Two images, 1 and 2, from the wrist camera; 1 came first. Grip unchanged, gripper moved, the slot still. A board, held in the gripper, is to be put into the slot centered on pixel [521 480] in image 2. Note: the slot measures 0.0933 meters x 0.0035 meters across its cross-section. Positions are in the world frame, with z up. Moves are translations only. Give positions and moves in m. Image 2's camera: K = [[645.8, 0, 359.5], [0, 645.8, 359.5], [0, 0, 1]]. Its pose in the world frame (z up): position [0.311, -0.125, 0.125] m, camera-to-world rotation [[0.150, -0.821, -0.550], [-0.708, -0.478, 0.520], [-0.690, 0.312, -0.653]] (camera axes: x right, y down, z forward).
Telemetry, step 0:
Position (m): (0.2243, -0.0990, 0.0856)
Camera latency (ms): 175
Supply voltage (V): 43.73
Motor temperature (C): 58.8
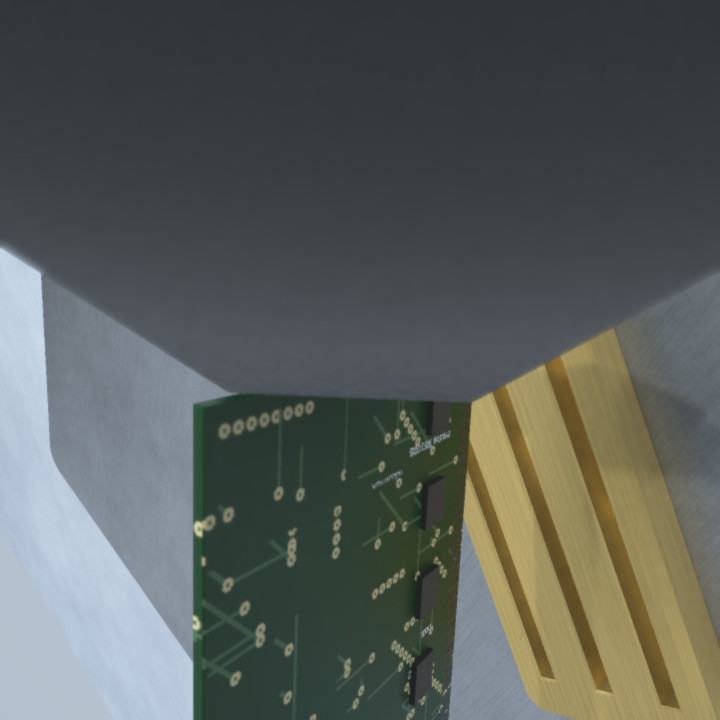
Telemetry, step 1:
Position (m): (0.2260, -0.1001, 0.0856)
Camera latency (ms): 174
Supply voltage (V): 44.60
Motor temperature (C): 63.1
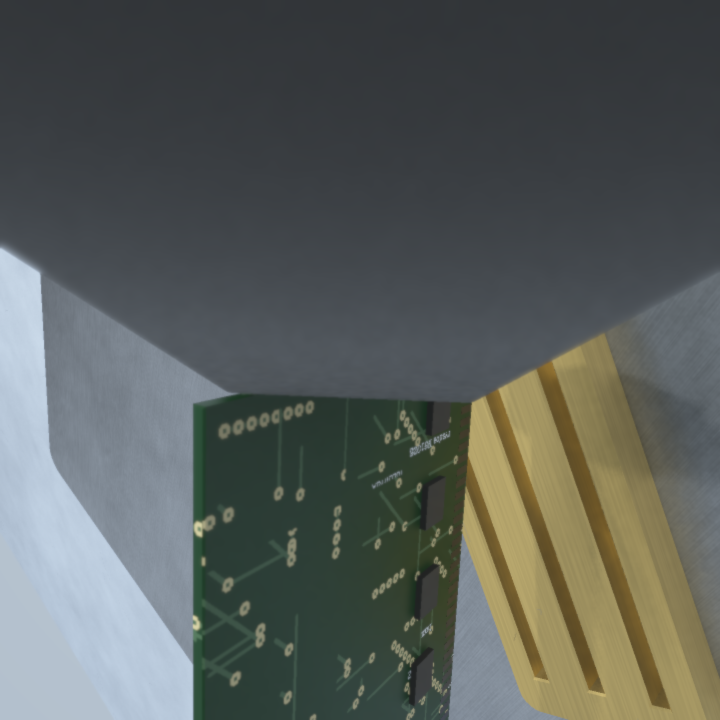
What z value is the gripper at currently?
0.0856
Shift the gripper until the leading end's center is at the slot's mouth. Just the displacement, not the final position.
(0.0084, 0.0067, -0.0281)
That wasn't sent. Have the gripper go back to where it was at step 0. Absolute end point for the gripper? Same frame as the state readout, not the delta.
(0.2243, -0.0990, 0.0856)
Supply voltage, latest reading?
44.60 V
